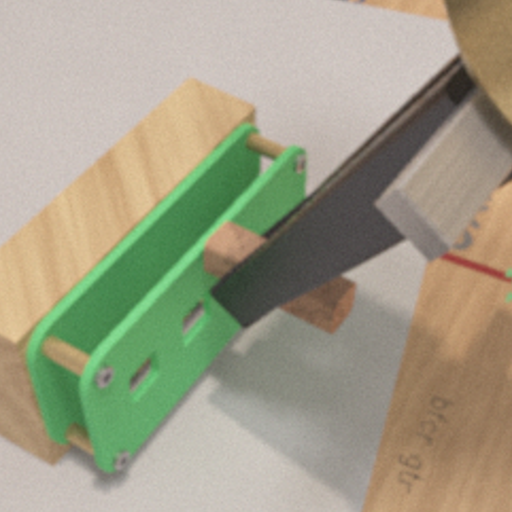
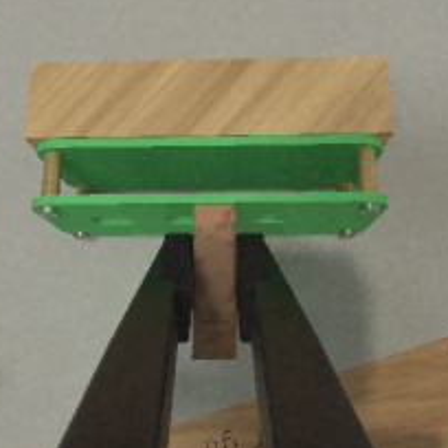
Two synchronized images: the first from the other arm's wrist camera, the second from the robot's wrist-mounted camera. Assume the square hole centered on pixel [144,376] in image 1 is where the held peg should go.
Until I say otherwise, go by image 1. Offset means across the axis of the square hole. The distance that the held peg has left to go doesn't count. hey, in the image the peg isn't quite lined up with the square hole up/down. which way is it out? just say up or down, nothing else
up
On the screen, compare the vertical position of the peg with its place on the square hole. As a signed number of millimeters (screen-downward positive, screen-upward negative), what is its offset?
-37 mm
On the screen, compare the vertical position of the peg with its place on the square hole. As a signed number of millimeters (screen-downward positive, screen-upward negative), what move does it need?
+37 mm
